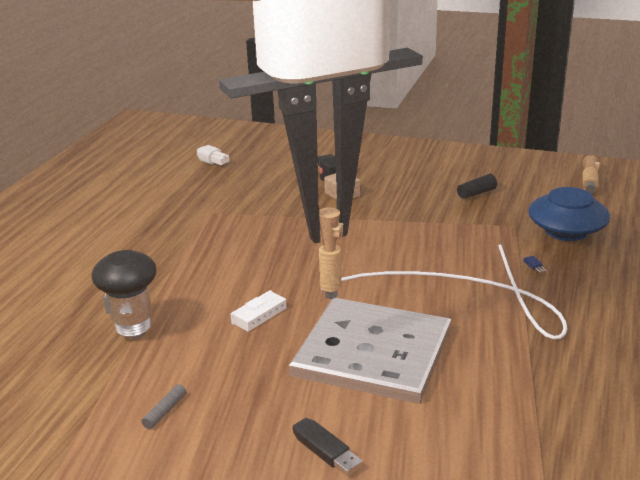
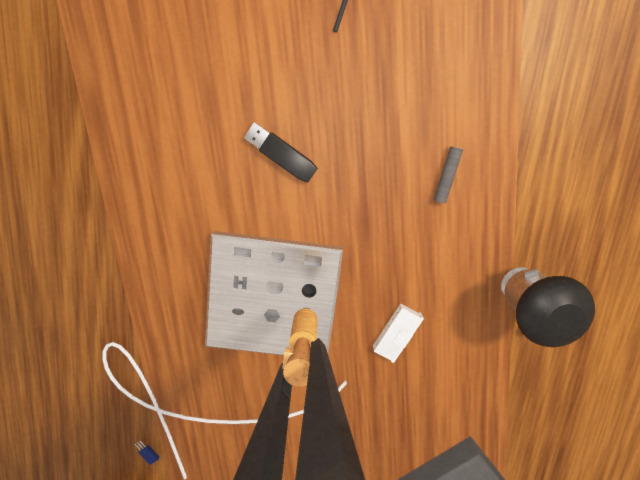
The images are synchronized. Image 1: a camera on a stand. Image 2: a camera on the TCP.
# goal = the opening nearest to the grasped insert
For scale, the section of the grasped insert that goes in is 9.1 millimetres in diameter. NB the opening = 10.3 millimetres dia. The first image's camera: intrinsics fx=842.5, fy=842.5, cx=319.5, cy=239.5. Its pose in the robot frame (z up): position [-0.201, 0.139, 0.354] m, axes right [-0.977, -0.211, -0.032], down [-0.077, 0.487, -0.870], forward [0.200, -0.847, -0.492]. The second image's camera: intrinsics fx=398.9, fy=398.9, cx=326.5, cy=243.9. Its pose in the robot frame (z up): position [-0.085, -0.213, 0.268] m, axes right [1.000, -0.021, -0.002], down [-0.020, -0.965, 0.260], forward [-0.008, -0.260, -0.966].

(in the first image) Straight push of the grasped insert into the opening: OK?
Yes. It's lined up and straight, so guide it straight in.

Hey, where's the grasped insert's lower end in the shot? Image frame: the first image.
(331, 295)

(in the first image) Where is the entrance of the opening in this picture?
(332, 341)

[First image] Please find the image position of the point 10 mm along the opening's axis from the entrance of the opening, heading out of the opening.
(332, 329)

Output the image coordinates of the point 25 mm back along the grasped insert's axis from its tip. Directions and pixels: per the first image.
(330, 262)

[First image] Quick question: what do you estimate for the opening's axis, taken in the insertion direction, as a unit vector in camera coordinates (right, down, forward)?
[0.03, 0.87, 0.49]

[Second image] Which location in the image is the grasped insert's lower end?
(306, 314)

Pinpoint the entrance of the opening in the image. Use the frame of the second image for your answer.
(309, 290)

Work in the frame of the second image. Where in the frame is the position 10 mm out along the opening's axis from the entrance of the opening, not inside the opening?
(308, 296)

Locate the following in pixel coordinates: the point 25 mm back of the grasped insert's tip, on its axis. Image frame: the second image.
(303, 334)

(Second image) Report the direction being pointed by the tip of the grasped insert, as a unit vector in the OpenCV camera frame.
[0.00, -0.26, 0.97]

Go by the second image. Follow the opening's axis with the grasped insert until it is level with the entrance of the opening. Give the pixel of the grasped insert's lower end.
(309, 290)

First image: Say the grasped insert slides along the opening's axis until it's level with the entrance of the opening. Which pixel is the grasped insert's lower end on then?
(332, 341)
